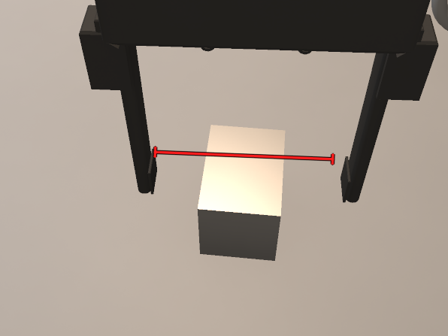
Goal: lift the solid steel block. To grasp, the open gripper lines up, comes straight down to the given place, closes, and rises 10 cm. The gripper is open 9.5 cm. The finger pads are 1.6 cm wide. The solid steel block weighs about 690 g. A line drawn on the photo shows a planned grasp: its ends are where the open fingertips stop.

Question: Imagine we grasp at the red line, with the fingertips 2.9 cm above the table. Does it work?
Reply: Yes
